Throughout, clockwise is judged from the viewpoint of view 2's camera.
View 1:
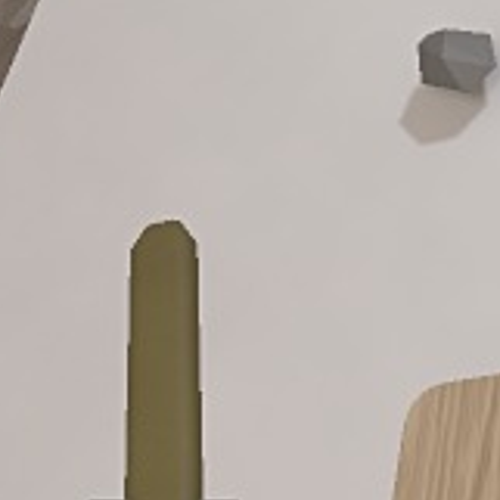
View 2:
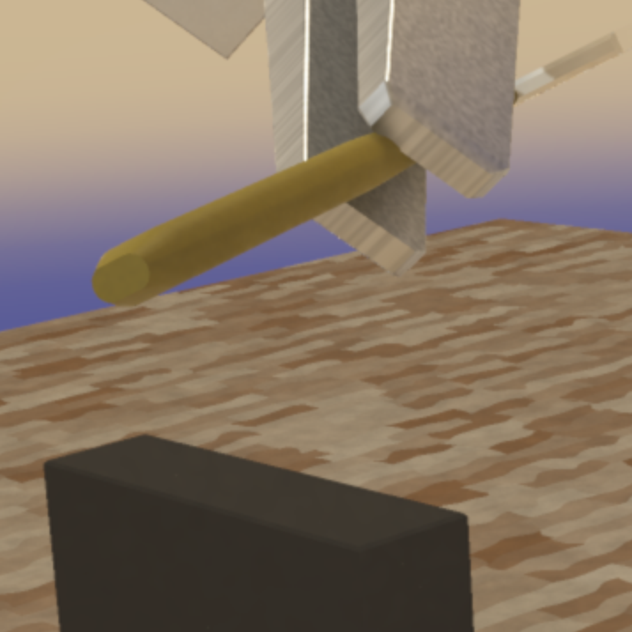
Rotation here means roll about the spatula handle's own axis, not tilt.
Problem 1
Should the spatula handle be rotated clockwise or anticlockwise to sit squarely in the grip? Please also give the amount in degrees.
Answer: anticlockwise, 18°
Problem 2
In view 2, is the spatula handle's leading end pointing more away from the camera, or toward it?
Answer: toward
